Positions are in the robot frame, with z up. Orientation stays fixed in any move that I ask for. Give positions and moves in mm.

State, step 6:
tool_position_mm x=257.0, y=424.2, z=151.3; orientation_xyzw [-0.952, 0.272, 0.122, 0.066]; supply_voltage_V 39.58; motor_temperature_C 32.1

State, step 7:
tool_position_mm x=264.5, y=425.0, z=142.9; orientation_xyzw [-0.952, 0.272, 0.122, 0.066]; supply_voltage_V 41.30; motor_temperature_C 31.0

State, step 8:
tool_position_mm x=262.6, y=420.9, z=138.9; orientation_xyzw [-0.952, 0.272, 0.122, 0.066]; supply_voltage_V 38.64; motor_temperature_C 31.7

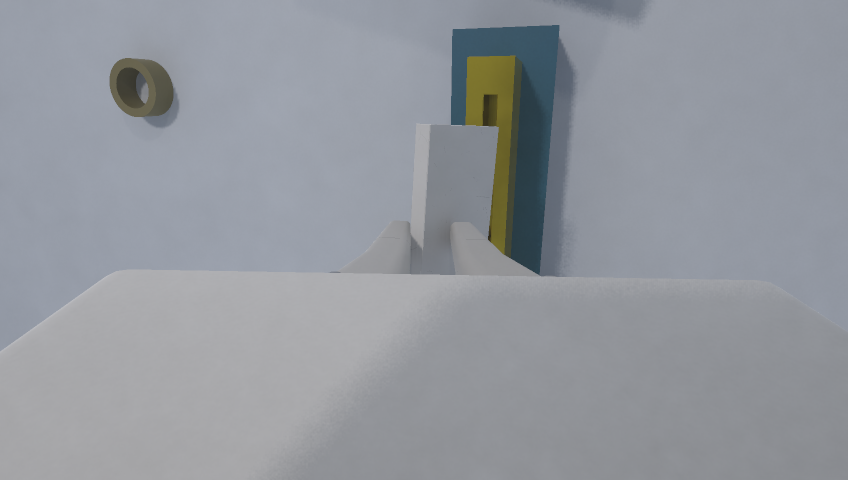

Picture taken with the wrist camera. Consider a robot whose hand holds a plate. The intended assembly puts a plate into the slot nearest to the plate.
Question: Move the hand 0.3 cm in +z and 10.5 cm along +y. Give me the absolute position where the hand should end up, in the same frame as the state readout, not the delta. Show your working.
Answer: Now at x=262.6, y=420.9, z=138.9
Move by x=0.0, y=105.0, z=3.0
x: 262.6 + 0.0 = 262.6
y: 420.9 + 105.0 = 525.9
z: 138.9 + 3.0 = 141.9
=> x=262.6, y=525.9, z=141.9
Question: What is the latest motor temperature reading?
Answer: 31.7 C
